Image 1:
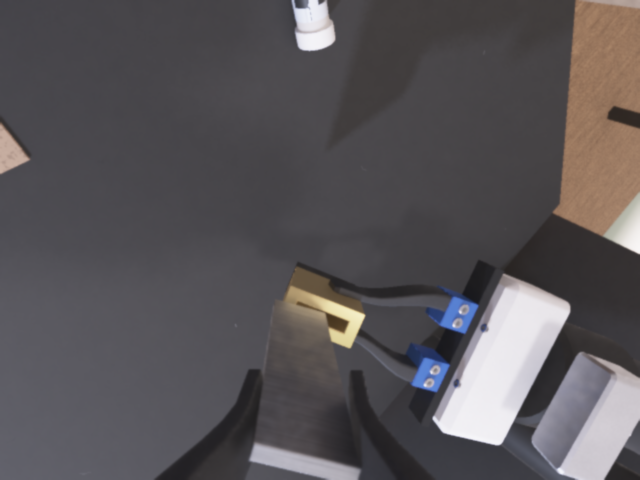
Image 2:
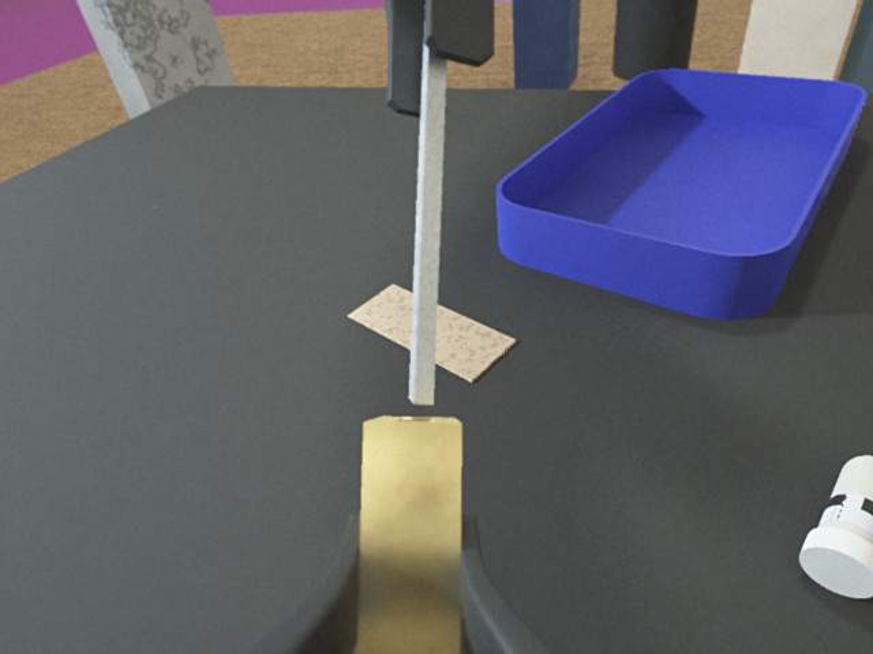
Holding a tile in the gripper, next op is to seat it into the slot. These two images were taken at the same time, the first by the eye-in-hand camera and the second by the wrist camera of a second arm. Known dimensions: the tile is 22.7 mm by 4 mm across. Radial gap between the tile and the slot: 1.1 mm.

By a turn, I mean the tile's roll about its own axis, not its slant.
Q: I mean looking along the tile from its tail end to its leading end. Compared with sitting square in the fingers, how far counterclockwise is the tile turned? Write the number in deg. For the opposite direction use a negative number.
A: -17

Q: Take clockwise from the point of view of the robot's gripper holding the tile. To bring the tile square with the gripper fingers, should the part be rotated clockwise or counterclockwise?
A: counterclockwise

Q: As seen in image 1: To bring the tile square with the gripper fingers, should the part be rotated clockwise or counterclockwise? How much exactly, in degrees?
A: counterclockwise, 17°

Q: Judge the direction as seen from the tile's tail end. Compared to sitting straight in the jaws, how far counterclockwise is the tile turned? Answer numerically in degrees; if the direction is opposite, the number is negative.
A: -17
